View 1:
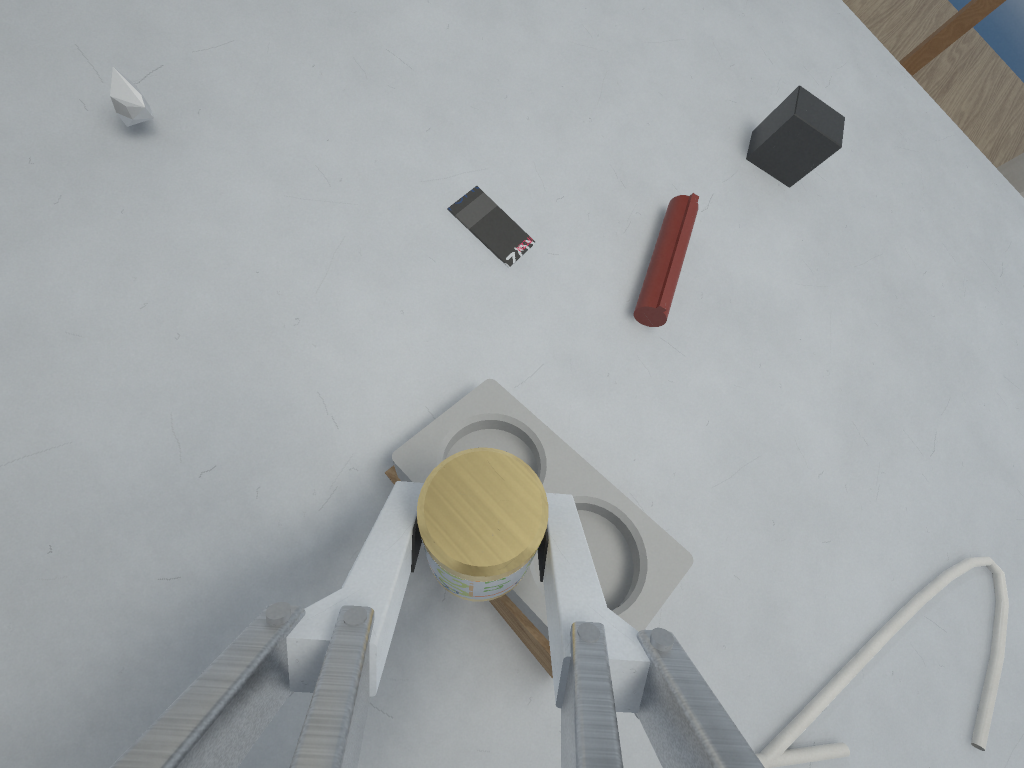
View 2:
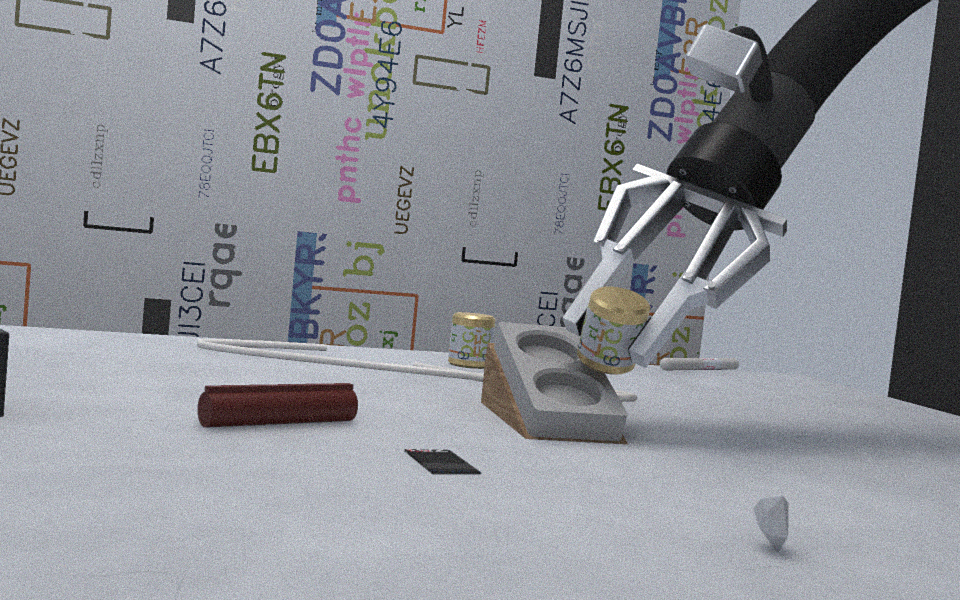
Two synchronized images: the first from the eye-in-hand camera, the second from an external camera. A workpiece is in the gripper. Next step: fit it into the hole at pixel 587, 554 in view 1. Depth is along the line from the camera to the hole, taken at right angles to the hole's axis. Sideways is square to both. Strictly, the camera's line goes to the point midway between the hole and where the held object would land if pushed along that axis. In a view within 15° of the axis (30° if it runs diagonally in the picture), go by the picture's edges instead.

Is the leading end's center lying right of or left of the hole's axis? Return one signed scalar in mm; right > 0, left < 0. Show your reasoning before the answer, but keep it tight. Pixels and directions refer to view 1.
Leading end at [479, 546], hole at [587, 554]
Gap along the axis ≈ 6.5 mm
Pushed straight in, it lands at [479, 550]
Its miss has a component of 99.4 px left
Scale that way ≈ 2.91 px/mm
Offset = 99.4 / 2.91 = 34.2 mm
=> -34.2
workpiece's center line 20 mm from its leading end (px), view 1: [481, 528]
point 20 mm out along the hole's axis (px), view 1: [601, 538]
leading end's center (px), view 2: [605, 361]
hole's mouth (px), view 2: [549, 346]
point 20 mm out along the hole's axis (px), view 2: [556, 317]
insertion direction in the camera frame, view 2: [-0.17, 0.90, 0.40]
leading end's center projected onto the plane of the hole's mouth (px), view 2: [602, 371]
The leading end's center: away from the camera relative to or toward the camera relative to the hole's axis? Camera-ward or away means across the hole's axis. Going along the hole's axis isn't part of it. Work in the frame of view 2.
toward
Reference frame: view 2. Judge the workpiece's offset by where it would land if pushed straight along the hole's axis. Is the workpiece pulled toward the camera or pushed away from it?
pulled
